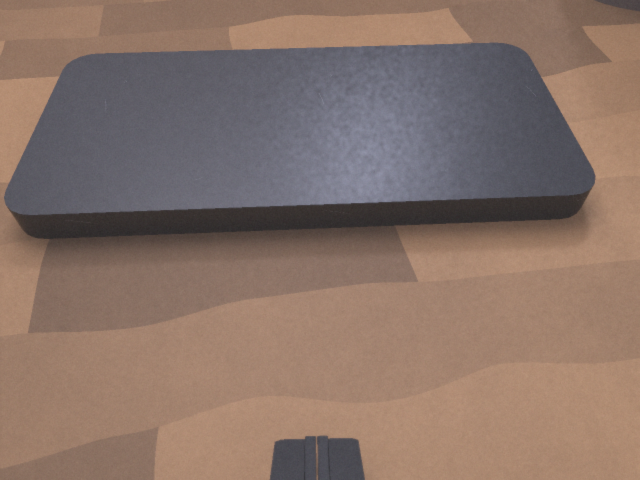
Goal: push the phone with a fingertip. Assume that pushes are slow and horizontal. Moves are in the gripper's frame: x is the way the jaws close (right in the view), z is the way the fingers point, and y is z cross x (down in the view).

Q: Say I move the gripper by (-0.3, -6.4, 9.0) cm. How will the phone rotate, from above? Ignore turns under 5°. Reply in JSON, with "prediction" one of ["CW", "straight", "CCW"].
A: {"prediction": "straight"}

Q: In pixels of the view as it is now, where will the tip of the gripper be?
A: (301, 90)

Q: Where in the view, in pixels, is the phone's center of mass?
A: (302, 127)
